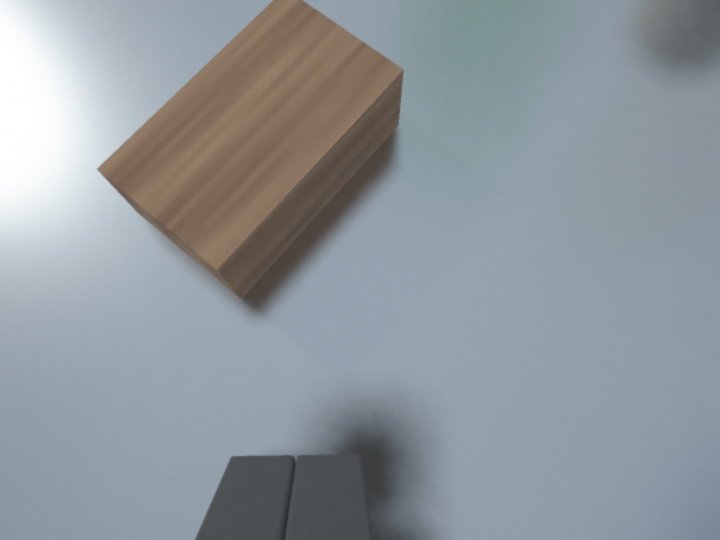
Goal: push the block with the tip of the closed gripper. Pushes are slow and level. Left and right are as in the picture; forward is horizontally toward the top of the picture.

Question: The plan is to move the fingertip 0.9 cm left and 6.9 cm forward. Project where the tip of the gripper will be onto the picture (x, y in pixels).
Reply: (261, 105)

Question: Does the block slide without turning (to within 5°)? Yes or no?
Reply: No

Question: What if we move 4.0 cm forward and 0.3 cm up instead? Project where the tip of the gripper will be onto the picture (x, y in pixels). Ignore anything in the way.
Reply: (305, 251)
